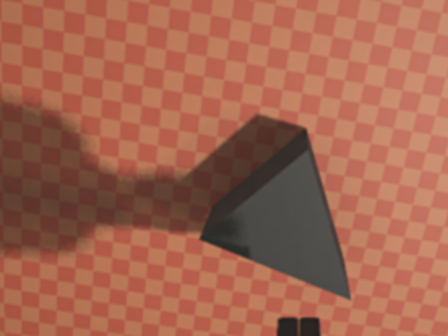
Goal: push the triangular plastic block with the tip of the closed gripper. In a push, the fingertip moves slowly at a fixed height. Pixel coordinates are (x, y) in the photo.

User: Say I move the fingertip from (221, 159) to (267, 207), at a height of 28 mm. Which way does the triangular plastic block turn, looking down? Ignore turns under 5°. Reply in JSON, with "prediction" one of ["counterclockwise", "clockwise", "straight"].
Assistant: {"prediction": "straight"}
